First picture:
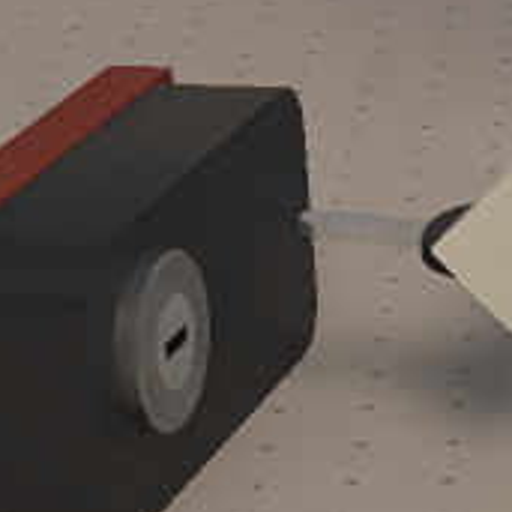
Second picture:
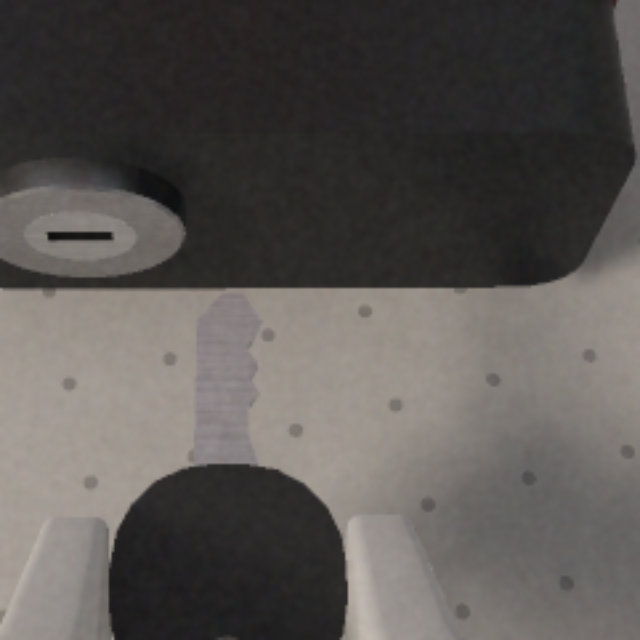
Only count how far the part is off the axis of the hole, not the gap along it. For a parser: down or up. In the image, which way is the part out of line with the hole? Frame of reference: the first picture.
up
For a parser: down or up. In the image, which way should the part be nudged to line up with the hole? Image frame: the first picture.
down
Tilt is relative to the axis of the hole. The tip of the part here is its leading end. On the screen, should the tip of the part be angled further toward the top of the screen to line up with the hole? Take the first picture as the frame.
No
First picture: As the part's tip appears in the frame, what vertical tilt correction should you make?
Tip tilted down
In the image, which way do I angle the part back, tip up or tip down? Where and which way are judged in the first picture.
Tip down
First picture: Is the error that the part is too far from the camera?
Yes
